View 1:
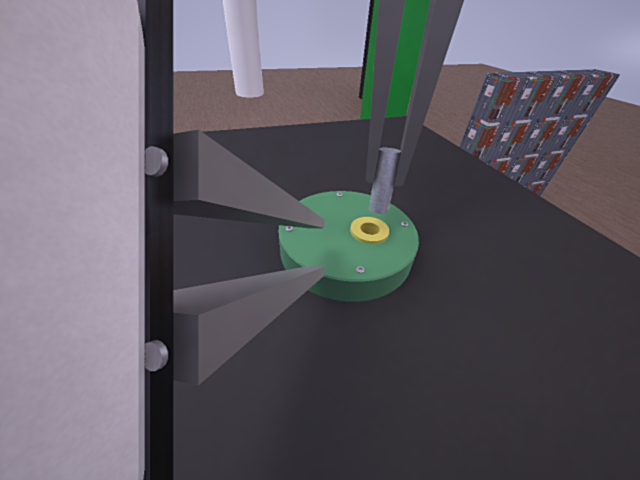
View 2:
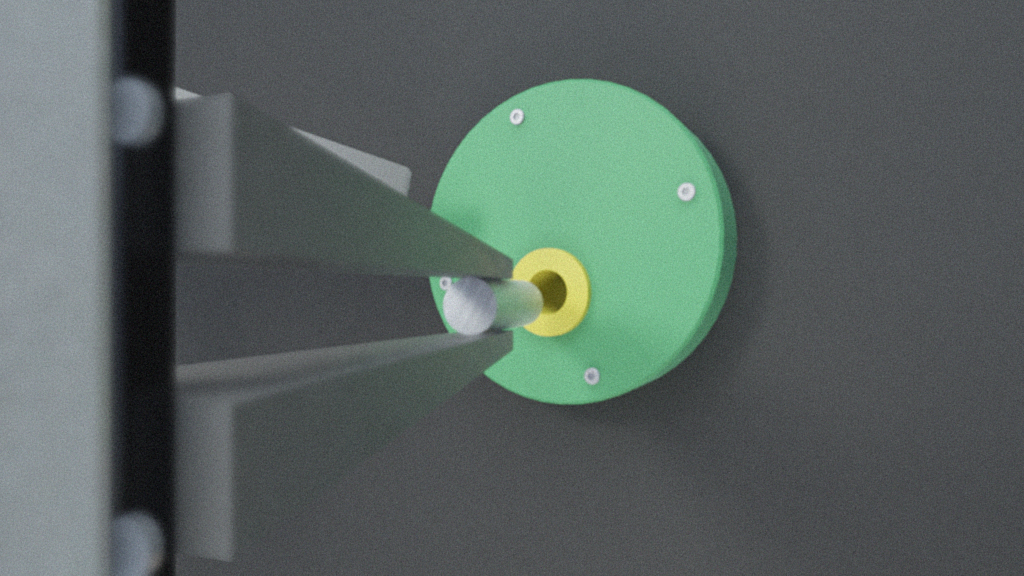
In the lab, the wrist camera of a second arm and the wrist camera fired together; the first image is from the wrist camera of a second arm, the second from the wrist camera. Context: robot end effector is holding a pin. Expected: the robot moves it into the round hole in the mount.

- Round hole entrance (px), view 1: (369, 228)
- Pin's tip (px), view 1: (378, 210)
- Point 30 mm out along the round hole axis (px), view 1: (377, 191)
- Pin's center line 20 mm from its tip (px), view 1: (384, 181)
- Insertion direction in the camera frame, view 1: [-0.03, 0.74, 0.67]
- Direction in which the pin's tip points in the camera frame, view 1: [-0.07, 0.86, 0.51]
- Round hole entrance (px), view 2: (546, 292)
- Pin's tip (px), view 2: (520, 303)
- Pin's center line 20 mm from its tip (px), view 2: (497, 304)
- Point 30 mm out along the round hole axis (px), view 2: (496, 292)
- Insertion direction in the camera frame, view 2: [0.50, 0.00, 0.86]
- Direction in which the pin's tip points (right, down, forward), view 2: [0.32, 0.00, 0.95]
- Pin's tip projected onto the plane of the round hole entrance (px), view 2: (546, 302)
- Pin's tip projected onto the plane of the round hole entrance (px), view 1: (374, 229)
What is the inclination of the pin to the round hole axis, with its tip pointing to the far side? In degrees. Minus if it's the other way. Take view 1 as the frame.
-11
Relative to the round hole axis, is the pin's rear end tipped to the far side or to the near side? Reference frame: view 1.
Far side
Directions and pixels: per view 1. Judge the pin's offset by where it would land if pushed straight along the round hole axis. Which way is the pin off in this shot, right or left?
It's off to the right.
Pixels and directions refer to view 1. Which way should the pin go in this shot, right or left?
It should go left.
